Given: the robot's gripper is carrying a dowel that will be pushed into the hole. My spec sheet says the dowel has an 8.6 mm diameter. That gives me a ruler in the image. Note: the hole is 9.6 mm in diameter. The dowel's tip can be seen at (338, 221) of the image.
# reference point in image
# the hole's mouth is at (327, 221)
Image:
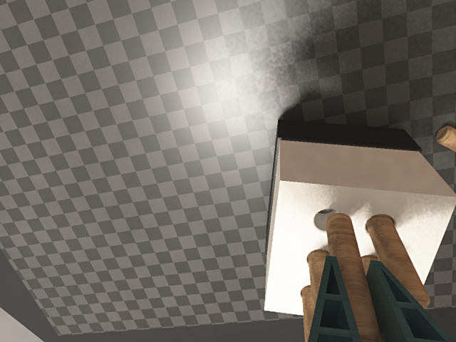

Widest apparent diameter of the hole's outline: 28 px
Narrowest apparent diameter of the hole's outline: 22 px
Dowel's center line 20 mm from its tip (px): (346, 263)
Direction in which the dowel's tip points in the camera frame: [0.16, -0.47, 0.87]
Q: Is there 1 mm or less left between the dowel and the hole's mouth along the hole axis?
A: No
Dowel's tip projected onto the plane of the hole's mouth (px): (336, 214)
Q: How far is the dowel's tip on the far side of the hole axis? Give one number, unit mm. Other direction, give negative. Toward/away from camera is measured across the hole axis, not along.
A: -2
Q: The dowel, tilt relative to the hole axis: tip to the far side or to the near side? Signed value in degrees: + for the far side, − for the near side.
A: -0.2
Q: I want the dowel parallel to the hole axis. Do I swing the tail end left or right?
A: Right
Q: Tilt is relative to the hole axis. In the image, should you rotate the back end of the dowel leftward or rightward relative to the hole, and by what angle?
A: Rightward, 2.0°
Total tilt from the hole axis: 2.0°
